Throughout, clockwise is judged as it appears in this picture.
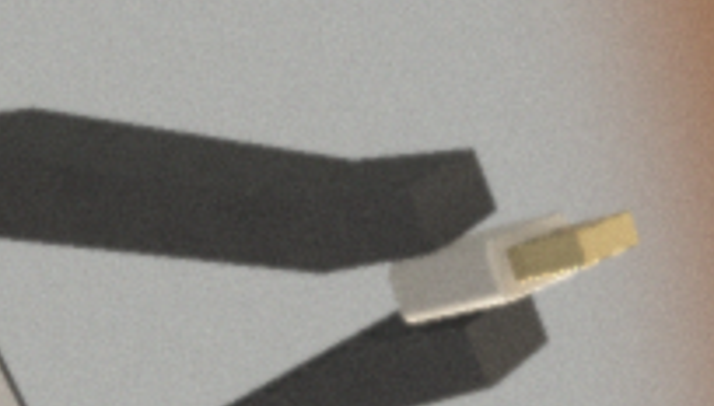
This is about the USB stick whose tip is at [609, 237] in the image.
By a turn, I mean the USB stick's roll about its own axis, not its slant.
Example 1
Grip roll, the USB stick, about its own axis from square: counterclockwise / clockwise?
clockwise
